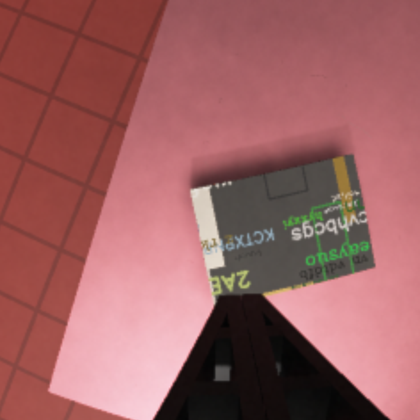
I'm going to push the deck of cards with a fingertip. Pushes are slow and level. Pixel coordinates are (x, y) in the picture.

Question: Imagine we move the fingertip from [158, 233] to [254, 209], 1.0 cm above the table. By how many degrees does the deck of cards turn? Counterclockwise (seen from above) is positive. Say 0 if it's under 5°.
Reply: -9
